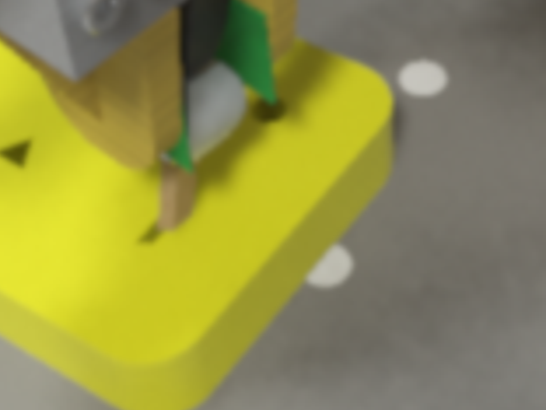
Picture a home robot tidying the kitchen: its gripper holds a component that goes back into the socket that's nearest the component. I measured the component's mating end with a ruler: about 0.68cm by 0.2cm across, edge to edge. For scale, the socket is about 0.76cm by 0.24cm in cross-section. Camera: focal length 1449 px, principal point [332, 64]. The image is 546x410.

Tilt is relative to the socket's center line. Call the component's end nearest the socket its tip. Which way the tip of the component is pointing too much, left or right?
It points too much to the left.
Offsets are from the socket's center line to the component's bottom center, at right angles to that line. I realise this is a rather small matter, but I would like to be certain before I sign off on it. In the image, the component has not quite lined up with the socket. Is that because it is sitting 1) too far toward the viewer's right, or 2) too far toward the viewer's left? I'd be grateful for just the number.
1
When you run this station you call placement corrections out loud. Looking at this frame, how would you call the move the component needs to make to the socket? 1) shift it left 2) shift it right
1
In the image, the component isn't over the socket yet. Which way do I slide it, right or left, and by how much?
Left, 3.2 mm
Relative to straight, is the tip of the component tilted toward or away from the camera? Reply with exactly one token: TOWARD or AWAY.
TOWARD
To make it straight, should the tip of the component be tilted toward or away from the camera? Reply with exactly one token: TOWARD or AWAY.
AWAY
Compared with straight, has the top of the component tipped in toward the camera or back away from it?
It has tipped 10.6 degrees back away from the camera.
